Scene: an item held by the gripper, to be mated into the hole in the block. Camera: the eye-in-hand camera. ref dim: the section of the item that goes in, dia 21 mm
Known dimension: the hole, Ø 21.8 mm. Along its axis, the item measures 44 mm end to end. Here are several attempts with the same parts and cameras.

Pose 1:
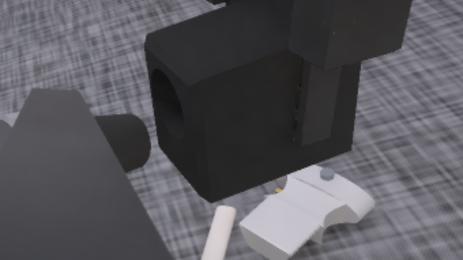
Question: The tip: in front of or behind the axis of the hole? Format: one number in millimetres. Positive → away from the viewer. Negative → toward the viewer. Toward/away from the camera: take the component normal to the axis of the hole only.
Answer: 8.7

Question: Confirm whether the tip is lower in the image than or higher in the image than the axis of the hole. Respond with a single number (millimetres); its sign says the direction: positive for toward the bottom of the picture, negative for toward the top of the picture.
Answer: 6.8

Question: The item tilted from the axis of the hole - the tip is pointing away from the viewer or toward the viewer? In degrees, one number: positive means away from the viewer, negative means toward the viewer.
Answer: 26

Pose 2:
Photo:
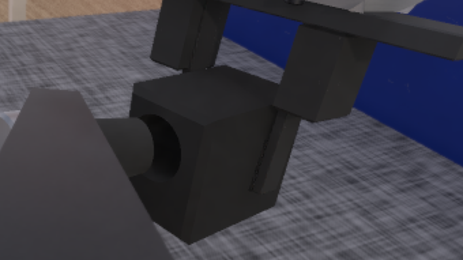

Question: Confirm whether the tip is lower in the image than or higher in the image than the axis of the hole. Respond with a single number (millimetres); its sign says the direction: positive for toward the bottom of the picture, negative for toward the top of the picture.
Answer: -2.3

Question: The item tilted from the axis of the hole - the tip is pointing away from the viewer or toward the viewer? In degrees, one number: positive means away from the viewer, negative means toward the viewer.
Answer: -7

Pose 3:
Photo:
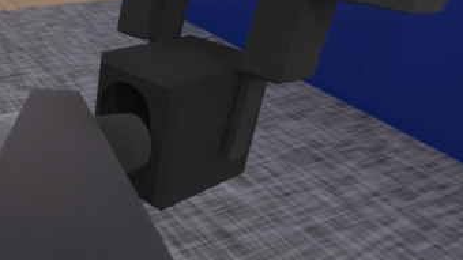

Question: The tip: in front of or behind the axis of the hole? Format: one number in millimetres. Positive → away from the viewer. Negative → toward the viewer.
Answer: -2.0

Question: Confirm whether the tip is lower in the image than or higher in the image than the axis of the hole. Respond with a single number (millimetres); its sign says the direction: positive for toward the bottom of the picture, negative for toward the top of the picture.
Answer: 8.1

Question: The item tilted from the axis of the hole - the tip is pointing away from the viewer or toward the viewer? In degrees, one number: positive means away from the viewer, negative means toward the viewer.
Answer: -6

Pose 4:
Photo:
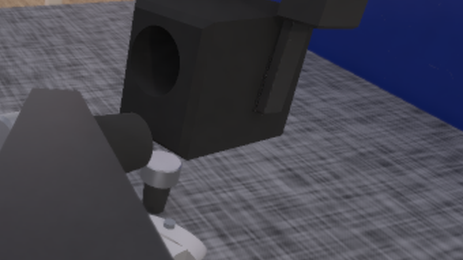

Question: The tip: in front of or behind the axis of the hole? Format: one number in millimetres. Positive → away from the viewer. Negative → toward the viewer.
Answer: 2.6

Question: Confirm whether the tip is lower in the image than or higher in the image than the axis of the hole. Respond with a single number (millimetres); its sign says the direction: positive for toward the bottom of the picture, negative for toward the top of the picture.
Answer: 22.7

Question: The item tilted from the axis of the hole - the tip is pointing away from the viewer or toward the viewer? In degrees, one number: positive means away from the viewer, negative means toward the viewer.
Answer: -3

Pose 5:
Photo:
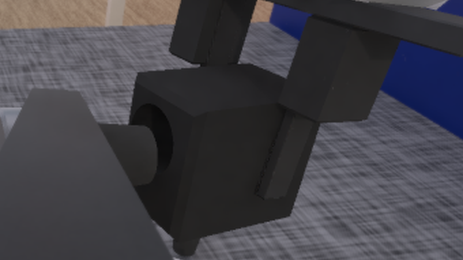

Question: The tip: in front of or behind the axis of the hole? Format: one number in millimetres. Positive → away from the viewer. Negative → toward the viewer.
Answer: -1.9

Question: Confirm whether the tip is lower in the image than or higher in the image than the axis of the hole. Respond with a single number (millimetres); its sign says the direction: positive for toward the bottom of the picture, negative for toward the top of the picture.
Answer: 4.3

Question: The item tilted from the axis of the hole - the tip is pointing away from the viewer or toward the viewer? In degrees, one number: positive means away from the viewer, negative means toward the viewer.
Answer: -9

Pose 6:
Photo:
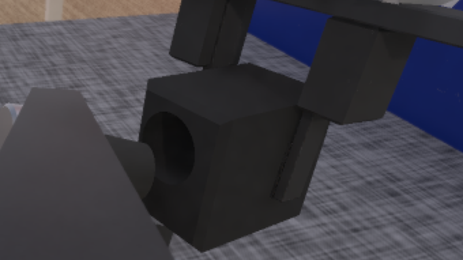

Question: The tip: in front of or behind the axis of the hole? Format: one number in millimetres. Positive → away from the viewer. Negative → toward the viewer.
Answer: 8.2

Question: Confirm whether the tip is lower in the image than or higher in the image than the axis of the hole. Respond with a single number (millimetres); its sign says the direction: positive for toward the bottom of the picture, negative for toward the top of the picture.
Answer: 4.6

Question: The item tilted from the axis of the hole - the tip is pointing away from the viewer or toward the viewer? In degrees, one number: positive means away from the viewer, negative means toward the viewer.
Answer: -8

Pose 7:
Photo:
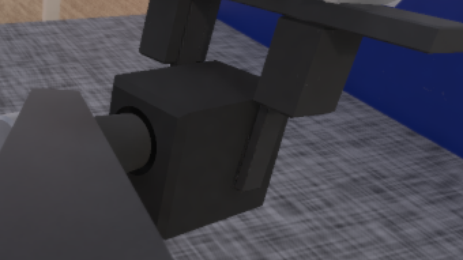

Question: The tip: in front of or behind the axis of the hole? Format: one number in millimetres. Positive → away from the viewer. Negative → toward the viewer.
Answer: 0.0

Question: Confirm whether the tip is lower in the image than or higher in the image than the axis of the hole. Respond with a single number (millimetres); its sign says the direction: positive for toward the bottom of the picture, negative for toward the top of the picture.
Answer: 0.0

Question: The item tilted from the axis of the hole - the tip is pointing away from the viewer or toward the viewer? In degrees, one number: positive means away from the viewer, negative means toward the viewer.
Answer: 0
